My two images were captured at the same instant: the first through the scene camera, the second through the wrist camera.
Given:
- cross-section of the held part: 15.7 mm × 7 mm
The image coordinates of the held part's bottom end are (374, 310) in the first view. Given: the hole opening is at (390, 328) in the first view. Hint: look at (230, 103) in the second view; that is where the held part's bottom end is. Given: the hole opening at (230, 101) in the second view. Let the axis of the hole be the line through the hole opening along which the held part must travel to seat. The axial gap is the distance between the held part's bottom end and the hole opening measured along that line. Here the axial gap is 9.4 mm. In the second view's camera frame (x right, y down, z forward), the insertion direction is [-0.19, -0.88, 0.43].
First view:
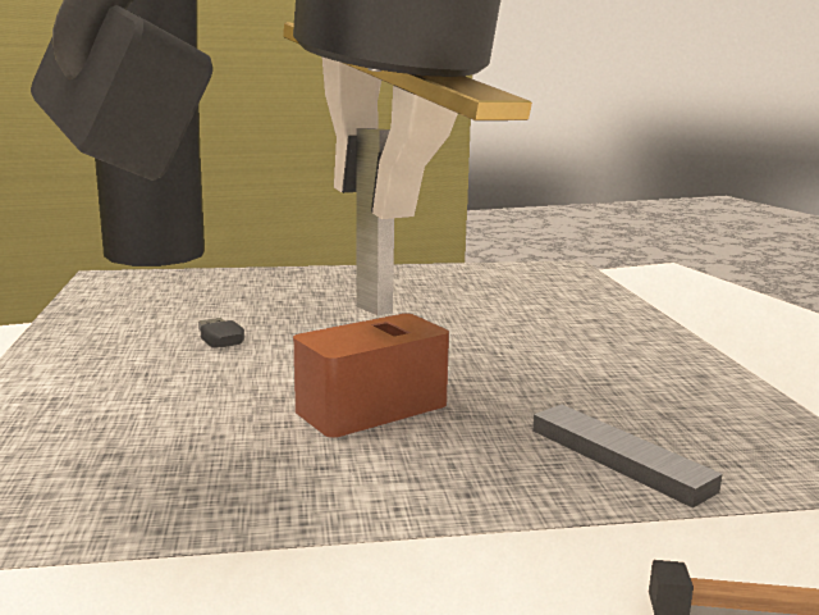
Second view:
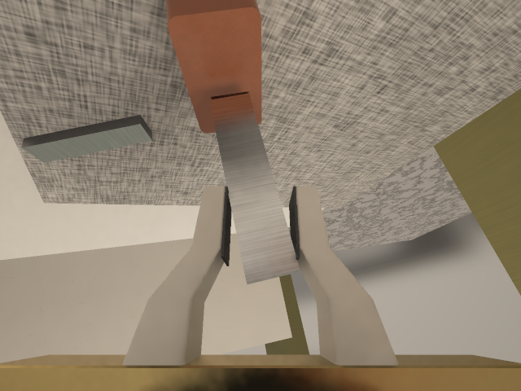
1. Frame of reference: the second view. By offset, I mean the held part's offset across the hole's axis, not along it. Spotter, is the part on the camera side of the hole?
Yes

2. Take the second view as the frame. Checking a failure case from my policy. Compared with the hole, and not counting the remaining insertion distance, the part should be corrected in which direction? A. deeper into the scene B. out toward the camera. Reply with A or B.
A

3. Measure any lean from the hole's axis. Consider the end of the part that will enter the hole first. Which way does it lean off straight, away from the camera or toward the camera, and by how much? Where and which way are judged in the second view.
Toward the camera, 2°

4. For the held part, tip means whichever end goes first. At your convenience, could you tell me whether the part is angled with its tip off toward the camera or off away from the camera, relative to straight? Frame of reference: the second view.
Toward

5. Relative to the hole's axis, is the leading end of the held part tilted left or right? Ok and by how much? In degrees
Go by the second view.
left, 2°
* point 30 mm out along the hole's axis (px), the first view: (391, 255)
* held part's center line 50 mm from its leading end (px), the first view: (375, 180)
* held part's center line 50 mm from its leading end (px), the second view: (258, 218)
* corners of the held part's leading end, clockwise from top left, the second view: (209, 100), (249, 93), (249, 106), (212, 112)
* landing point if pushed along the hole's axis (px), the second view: (227, 86)
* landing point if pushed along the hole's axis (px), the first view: (374, 332)
